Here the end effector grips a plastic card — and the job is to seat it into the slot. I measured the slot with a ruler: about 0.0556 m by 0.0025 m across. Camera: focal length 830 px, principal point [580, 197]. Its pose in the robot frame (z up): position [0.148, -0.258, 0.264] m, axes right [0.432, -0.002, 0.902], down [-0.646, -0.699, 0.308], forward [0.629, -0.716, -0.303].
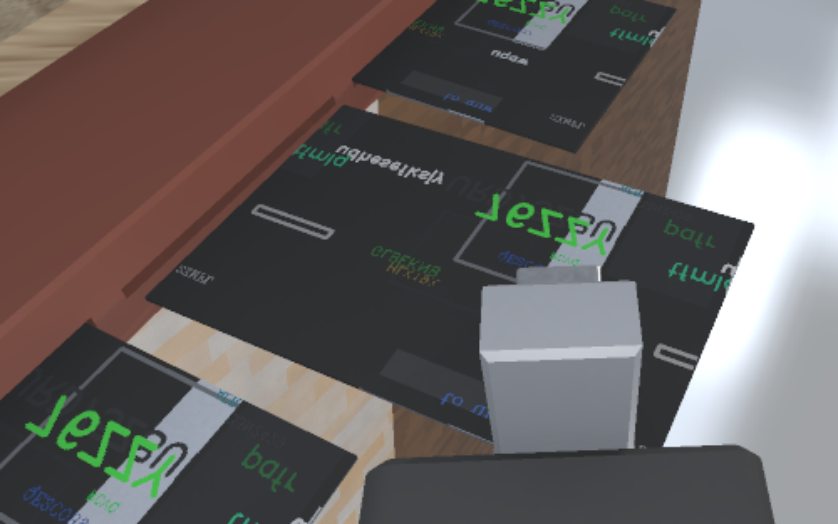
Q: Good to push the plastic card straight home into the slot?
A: Yes. It's lined up and straight, so slide it straight in.
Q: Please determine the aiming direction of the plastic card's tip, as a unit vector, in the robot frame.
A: [-0.02, -0.03, -1.00]
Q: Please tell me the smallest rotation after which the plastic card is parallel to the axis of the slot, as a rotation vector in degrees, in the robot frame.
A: [2, -1, 0]
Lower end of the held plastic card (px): [255, 191]
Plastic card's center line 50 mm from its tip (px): [494, 273]
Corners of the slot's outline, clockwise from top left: [120, 289], [333, 95], [336, 104], [126, 298]
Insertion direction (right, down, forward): [-0.90, -0.31, 0.30]
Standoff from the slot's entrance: 3.3 mm
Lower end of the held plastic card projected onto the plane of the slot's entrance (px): [241, 185]
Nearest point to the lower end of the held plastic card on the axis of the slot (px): [255, 191]
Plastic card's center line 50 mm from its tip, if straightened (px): [493, 284]
